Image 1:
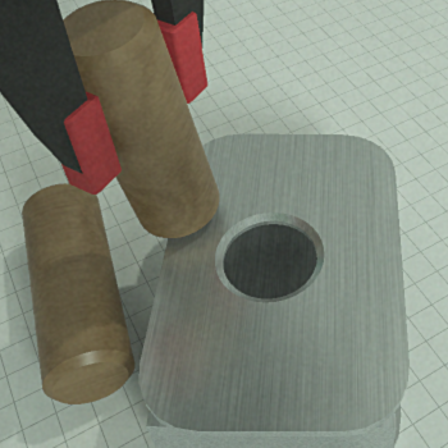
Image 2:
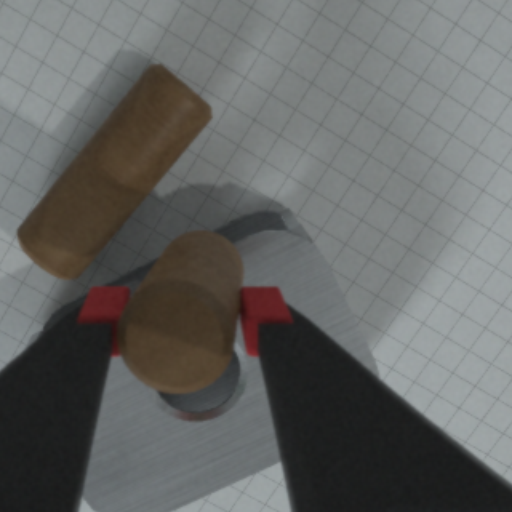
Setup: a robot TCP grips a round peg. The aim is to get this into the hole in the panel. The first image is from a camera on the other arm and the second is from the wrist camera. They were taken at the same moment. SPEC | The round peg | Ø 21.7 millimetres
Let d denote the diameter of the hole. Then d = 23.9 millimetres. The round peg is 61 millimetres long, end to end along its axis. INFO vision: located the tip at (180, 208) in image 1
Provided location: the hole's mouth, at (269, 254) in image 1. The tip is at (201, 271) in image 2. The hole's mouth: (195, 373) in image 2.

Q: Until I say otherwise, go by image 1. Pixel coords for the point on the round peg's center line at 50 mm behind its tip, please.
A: (118, 68)
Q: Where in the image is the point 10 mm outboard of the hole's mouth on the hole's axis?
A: (267, 230)
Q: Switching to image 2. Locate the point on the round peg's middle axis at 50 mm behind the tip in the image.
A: (180, 323)
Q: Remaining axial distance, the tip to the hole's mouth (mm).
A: 1.2 mm
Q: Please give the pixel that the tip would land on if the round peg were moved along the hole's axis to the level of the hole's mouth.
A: (201, 269)
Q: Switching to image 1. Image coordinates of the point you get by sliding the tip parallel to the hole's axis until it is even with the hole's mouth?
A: (181, 210)
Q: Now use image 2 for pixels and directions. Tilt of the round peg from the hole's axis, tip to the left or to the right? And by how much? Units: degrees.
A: Right, 6°
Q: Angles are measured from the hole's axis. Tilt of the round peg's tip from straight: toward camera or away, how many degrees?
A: Away, 4°
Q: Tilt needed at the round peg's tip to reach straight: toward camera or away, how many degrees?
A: Toward, 4°
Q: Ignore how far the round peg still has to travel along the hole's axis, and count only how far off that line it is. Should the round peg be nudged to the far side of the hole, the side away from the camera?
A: Yes
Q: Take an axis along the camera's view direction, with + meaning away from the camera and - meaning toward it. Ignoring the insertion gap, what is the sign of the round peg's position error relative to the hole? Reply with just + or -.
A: -
